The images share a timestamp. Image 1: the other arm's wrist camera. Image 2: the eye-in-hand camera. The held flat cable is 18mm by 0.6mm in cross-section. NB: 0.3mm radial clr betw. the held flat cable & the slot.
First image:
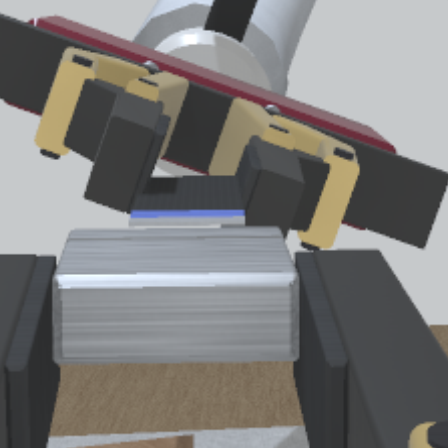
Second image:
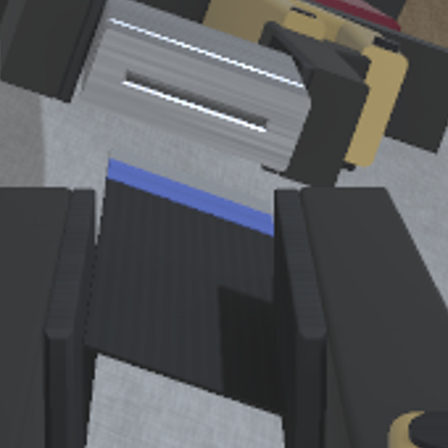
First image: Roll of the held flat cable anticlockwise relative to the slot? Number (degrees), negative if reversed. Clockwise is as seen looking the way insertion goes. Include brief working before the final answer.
Across its tip, its midline runs from [129, 224] to [244, 222]
Matched to the slot, that would run from [129, 224] to [244, 223]
So it's rolled about 0°
=> 0
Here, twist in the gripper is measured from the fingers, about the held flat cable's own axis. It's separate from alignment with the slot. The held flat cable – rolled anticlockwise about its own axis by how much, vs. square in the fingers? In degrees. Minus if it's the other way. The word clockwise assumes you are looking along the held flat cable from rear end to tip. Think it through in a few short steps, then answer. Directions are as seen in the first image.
Across its tip, its midline runs from [129, 224] to [244, 222]
Square in the fingers, that would run from [132, 204] to [241, 243]
So it's rolled about 20° clockwise
=> -20
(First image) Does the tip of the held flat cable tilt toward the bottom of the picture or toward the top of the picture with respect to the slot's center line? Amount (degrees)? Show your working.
Tip at [186, 223]
30 mm back along its center line: [189, 192]
If it were straight, that would be at [184, 187]
The difference has a component of 5.4 px toward the bottom of the picture
At about 5.61 px/mm, that's 5.4 / 5.61 = 1.0 mm
Its rear end leans asin(1.0 / 30) = 2° that way, so its tip points toward the top of the picture
=> up, 2°
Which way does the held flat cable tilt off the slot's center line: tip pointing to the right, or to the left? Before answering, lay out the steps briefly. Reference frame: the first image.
Tip at [186, 223]
30 mm back along its center line: [189, 192]
If it were straight, that would be at [184, 187]
The difference has a component of 4.9 px to the right
At about 5.65 px/mm, that's 4.9 / 5.65 = 0.9 mm
Its rear end leans asin(0.9 / 30) = 2° that way, so its tip points to the left
=> left
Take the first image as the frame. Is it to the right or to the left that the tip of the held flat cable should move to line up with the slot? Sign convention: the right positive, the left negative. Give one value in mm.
-1.8
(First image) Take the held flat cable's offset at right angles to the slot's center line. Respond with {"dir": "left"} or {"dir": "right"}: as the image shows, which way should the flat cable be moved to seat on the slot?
{"dir": "left"}
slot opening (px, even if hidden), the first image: [175, 266]
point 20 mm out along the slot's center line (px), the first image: [175, 232]
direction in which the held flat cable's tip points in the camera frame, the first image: [-0.02, 0.04, -1.00]
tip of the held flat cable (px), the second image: [190, 177]
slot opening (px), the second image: [196, 100]
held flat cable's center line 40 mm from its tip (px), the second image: [192, 335]
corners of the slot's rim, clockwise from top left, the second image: [127, 72], [267, 120], [264, 129], [124, 81]
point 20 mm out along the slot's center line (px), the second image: [204, 147]
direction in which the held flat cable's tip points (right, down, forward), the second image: [0.00, -0.18, 0.98]
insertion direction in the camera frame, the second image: [-0.04, -0.16, 0.99]
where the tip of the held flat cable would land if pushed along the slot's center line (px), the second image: [180, 103]
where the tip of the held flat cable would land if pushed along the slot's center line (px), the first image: [189, 273]
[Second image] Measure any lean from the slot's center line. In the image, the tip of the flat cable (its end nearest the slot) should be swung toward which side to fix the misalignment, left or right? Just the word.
left
